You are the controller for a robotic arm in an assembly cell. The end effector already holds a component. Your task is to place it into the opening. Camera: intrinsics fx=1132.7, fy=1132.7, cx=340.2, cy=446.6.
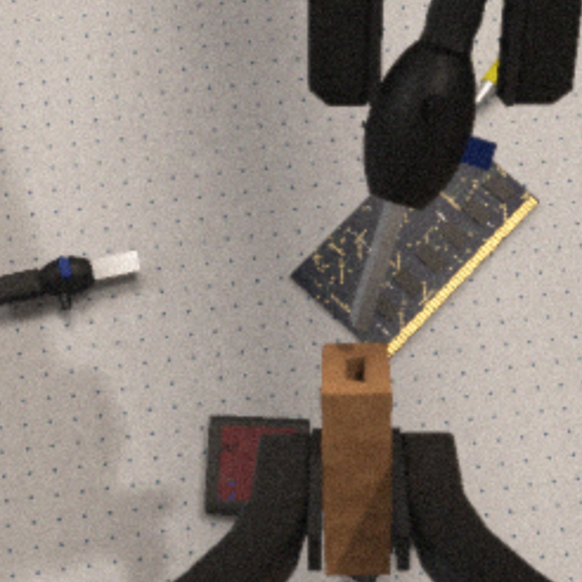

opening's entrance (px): [355, 367]
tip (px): [357, 324]
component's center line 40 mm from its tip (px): [447, 36]
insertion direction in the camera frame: [0.01, 0.88, 0.48]
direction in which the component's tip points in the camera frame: [-0.29, 0.91, 0.29]
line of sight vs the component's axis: 79 degrees
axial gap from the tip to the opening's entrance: 4.1 mm
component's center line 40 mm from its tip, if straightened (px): [355, 25]
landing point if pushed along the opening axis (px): [357, 350]
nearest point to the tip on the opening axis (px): [355, 339]

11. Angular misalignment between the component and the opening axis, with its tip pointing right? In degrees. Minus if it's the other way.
-18

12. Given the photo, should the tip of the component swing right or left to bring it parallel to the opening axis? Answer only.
right

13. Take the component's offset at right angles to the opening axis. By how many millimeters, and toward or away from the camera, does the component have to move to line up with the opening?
5.6 mm toward the camera.

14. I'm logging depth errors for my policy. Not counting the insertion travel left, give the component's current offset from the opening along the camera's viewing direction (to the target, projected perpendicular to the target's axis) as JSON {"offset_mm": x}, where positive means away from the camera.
{"offset_mm": 5.6}

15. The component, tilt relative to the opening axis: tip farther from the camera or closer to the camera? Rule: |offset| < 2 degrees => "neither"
closer

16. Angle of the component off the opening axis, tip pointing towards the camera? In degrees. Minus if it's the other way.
+11

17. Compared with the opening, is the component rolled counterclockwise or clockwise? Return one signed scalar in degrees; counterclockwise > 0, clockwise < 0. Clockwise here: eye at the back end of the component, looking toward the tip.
+4
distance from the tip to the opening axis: 5.6 mm
